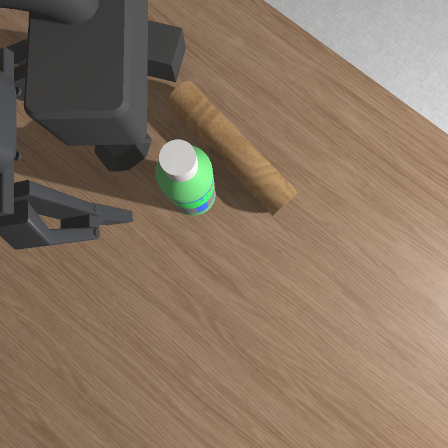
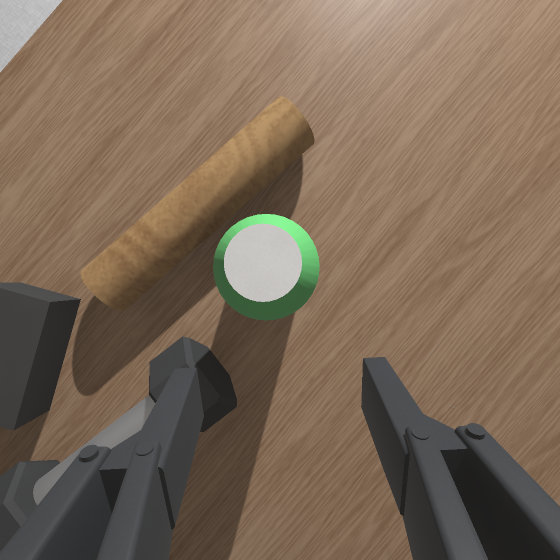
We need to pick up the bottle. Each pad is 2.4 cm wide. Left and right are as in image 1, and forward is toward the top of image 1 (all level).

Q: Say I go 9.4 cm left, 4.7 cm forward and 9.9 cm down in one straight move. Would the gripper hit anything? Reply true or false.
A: false
